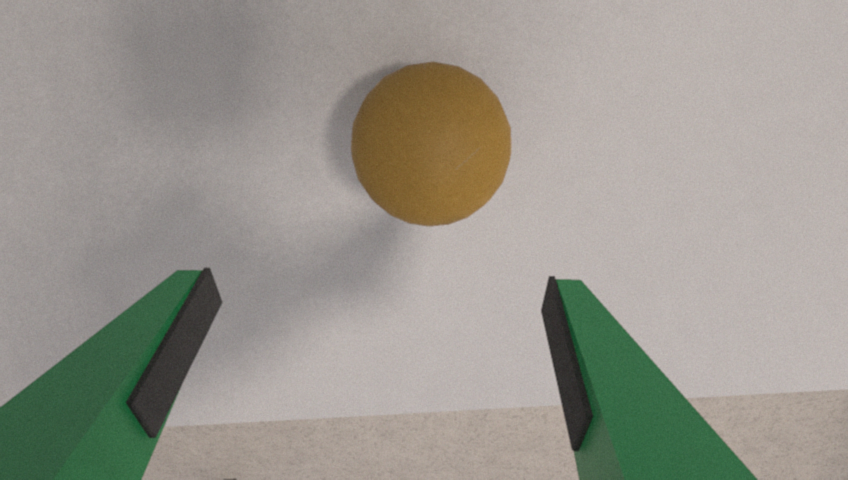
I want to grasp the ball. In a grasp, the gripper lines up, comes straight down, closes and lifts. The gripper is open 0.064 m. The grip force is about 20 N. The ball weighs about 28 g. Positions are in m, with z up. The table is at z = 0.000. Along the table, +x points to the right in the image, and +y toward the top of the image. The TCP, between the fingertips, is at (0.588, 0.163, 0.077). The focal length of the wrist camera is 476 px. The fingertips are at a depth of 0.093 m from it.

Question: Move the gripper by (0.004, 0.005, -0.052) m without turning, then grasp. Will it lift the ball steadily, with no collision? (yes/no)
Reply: yes

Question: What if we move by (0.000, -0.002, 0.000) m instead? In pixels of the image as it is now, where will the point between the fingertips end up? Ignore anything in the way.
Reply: (380, 295)

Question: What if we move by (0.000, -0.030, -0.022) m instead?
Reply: (394, 311)

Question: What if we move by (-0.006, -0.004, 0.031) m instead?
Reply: (320, 452)

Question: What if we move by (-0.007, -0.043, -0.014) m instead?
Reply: (367, 365)
